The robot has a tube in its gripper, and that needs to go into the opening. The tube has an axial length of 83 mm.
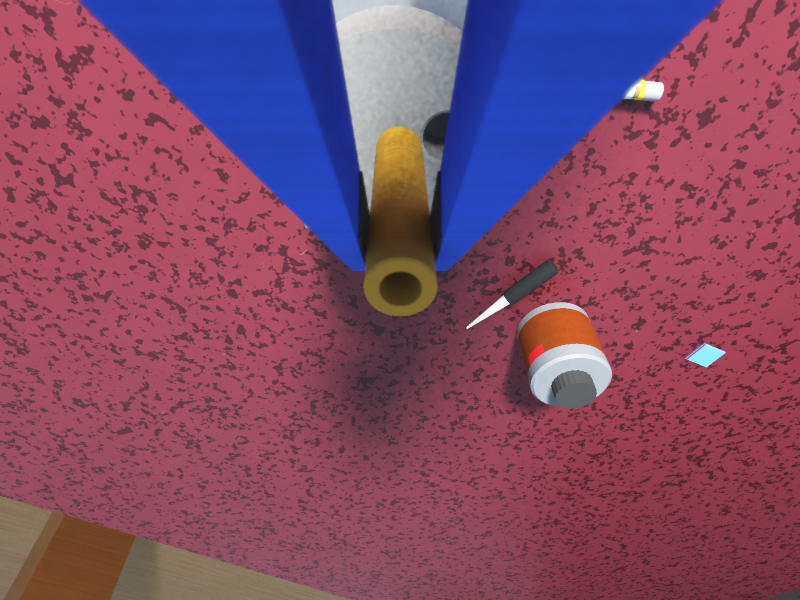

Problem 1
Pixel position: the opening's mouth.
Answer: [447, 138]
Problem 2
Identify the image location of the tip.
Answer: [399, 149]
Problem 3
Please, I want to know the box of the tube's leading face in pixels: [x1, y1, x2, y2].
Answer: [376, 126, 422, 171]
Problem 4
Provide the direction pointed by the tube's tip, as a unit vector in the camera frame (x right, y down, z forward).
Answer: [-0.01, -0.62, 0.79]
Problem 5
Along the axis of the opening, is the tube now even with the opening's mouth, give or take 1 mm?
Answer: no
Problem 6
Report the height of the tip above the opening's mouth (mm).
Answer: 5.4 mm
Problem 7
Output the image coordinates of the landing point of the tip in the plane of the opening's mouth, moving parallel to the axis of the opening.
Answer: [399, 143]
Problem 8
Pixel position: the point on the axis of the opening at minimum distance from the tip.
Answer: [449, 144]
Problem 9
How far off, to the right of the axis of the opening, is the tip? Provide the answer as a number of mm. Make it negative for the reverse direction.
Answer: -17.7
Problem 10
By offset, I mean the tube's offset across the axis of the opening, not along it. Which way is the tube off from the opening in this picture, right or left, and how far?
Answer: Left, 17.7 mm
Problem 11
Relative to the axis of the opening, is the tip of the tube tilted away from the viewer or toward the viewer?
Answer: away
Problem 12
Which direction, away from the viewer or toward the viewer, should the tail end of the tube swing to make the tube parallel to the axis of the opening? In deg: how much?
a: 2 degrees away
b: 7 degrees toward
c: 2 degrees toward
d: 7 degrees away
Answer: a
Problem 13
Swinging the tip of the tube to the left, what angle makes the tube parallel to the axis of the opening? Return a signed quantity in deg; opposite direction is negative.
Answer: 0
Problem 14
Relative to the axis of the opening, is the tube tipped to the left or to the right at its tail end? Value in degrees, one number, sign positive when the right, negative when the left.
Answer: 0
